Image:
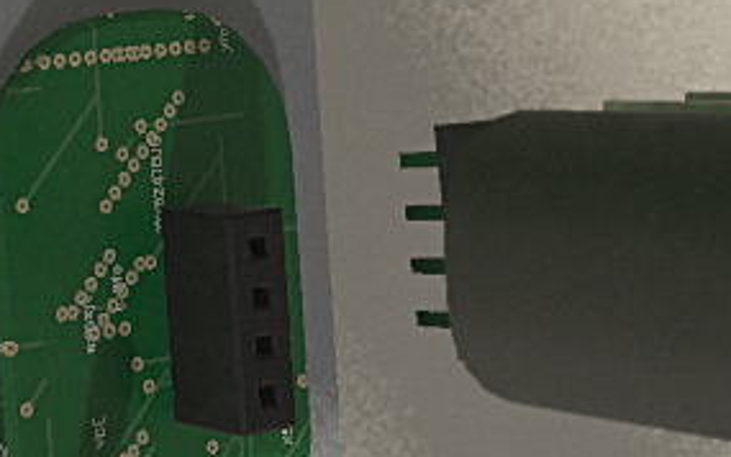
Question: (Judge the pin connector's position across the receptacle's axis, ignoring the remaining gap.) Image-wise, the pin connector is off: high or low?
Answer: High

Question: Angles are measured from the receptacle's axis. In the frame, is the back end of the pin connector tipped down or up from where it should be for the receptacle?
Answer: up

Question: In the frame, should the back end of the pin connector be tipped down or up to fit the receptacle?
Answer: down

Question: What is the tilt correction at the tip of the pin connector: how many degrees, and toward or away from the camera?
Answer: 12° toward the camera

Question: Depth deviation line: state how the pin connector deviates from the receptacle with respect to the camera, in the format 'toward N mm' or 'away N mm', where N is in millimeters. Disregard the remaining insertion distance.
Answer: away 2.4 mm

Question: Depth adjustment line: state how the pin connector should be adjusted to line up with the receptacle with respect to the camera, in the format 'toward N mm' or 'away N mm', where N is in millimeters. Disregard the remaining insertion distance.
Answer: toward 2.4 mm

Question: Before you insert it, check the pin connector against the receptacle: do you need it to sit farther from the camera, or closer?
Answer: Closer
